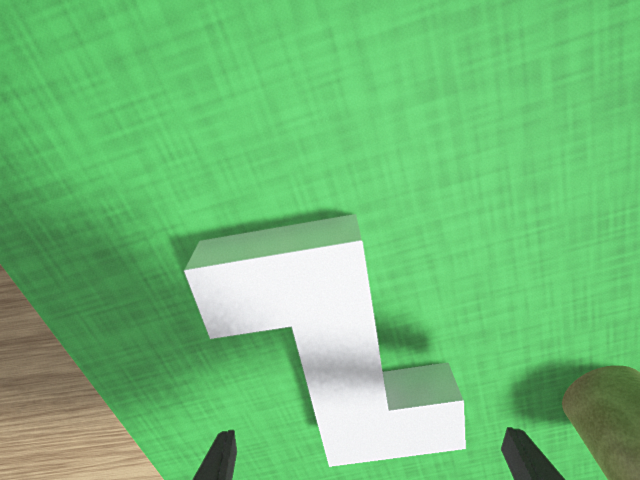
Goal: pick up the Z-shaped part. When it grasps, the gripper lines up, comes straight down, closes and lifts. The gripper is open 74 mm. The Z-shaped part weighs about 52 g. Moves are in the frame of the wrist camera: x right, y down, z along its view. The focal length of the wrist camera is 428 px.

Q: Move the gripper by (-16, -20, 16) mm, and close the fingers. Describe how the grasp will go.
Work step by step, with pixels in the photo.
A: Open fingertips: (196, 353) and (431, 352)
Their height above the table: 14 mm
Way in: clear.
The fingers overlap it by 4 mm from their tips.
Width at the pads: 25 mm
Once gripped, the pads press on it about 10° from head-on.
Weight: about 52 g
Center of mass: (341, 351), 4 mm horizontally from the middle of where it's gripped
The pads can hold that.
Answer: It's held firmly, and lifts cleanly.
